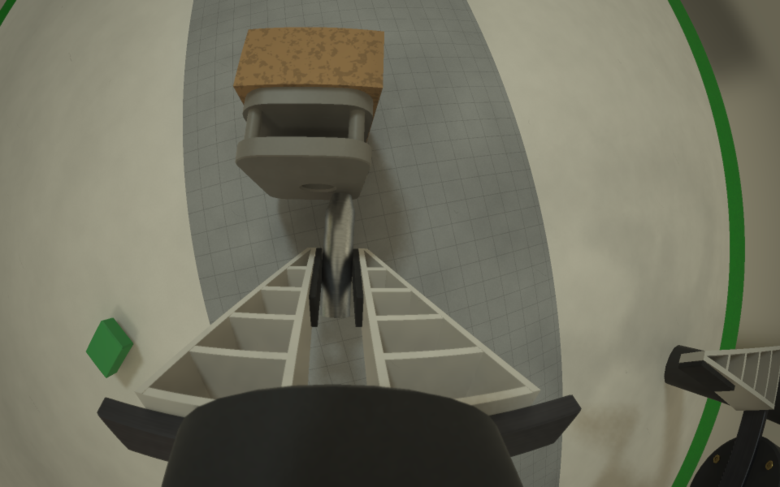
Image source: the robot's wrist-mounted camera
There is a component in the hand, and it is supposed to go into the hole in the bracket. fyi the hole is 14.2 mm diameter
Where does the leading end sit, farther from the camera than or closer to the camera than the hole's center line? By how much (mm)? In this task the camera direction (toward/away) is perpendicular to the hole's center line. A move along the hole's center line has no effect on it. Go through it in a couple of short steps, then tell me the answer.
Leading end at (341, 194), hole at (317, 188)
Gap along the axis ≈ 1.3 mm
Pushed straight in, it lands at (341, 191)
Its miss has a component of 2.9 px farther from the camera
Scale that way ≈ 0.49 px/mm
Offset = 2.9 / 0.49 = 5.9 mm
=> 5.9 mm farther
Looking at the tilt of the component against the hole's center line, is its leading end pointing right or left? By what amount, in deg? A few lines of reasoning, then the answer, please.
Leading end at (341, 194)
50 mm back along its center line: (335, 307)
If it were straight, that would be at (340, 307)
The difference has a component of 4.6 px left
At about 2.26 px/mm, that's 4.6 / 2.26 = 2.0 mm
Its rear end leans asin(2.0 / 50) = 2° that way, so its leading end points right
=> 2° right
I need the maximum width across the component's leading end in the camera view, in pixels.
19
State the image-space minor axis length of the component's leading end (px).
4
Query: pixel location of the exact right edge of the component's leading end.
(351, 195)
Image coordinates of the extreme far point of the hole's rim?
(318, 191)
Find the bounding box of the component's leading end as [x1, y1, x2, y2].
[332, 192, 351, 196]
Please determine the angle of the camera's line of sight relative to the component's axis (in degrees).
79
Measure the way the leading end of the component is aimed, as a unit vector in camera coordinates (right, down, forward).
[0.05, -1.00, 0.04]
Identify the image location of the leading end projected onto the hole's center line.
(317, 191)
